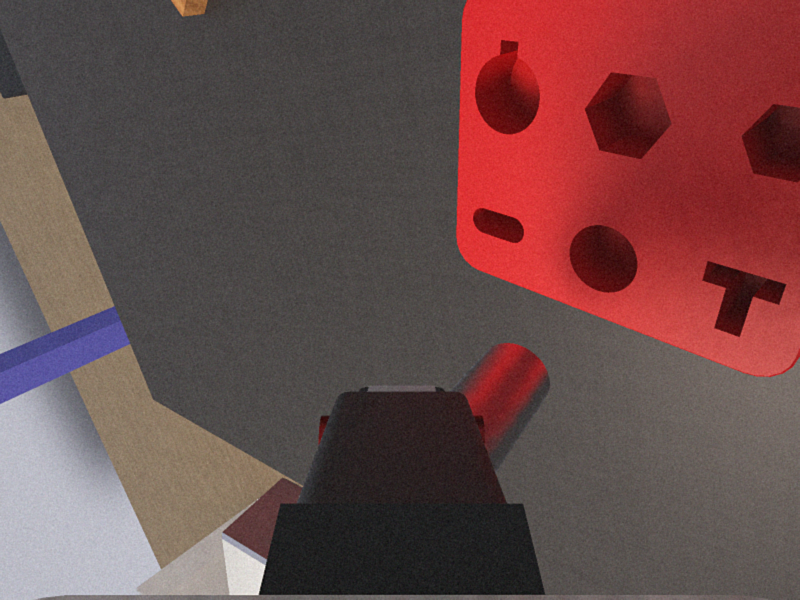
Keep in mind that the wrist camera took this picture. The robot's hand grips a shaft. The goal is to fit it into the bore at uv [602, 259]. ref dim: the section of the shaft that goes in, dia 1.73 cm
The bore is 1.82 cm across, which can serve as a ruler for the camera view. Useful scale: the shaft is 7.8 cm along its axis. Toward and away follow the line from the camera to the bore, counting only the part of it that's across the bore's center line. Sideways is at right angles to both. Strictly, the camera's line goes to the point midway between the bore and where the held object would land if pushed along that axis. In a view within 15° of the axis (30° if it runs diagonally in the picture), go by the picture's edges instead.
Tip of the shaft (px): (514, 376)
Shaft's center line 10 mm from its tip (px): (497, 397)
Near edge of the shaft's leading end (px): (537, 356)
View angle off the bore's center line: 35°
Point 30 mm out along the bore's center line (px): (537, 308)
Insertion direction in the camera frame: [0.68, -0.39, 0.62]
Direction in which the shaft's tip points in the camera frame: [0.52, -0.37, 0.77]
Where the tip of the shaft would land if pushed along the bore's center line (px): (584, 316)
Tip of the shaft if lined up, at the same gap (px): (528, 315)
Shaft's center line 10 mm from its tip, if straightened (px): (488, 397)
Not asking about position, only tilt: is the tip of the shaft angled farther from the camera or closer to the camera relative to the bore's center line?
Farther
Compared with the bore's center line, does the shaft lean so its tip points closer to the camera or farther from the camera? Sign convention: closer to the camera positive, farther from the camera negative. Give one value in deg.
-11
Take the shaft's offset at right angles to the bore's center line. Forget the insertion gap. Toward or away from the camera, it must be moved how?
Toward the camera
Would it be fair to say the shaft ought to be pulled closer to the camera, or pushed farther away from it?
pulled
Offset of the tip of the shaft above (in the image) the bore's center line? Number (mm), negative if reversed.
-8.5
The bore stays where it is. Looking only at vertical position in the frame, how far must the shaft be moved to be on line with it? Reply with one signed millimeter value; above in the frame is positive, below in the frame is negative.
+8.5 mm
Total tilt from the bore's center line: 13°
